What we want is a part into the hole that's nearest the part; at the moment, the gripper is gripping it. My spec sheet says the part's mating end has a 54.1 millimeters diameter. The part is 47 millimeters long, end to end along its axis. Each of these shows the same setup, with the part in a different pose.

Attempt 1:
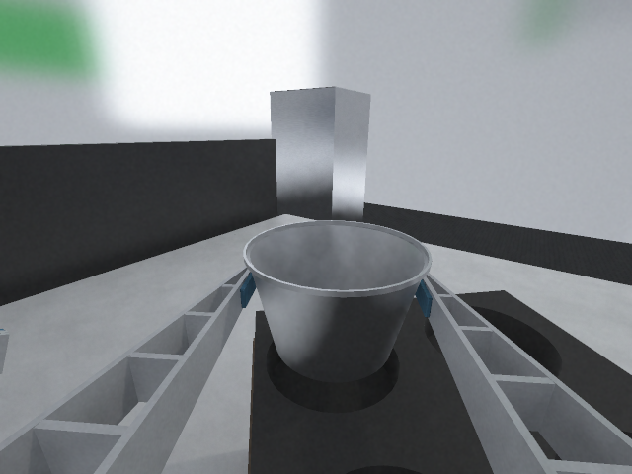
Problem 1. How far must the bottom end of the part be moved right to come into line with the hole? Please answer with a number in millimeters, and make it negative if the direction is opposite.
0
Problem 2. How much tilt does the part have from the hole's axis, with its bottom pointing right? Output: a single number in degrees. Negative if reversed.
0.0
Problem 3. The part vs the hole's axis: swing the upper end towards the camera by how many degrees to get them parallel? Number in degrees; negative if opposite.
0.0
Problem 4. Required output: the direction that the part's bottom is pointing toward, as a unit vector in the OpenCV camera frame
[-0.01, 0.94, 0.34]

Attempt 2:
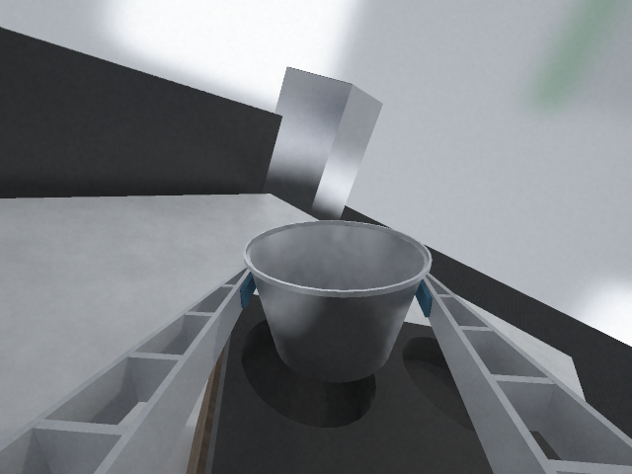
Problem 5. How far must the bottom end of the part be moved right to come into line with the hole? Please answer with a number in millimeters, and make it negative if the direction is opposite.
-5
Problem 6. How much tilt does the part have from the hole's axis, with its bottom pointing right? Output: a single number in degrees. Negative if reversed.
17.4
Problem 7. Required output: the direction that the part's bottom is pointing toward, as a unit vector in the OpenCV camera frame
[-0.01, 0.94, 0.34]
